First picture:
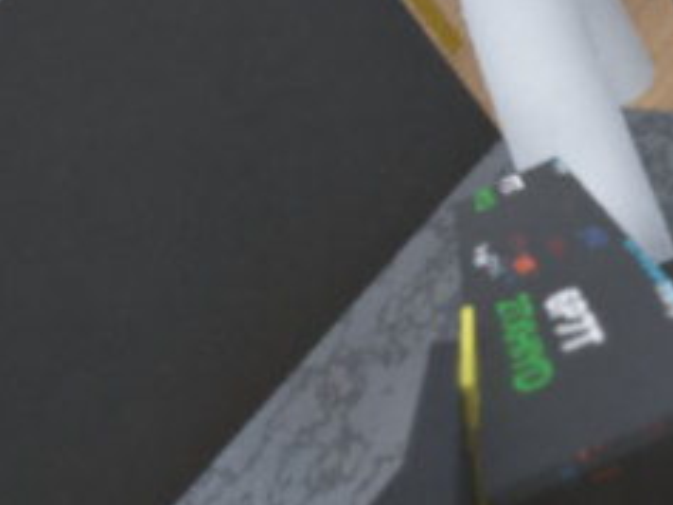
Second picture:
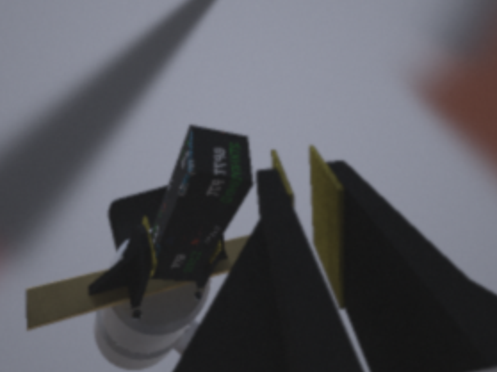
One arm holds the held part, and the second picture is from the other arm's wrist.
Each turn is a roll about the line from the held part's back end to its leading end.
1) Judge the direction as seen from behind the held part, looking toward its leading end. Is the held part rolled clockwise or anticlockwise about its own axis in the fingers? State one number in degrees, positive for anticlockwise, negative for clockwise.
19

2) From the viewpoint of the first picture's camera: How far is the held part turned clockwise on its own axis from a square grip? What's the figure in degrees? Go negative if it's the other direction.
-19

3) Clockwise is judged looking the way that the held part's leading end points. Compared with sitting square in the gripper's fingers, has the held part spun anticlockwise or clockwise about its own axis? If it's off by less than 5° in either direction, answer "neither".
anticlockwise
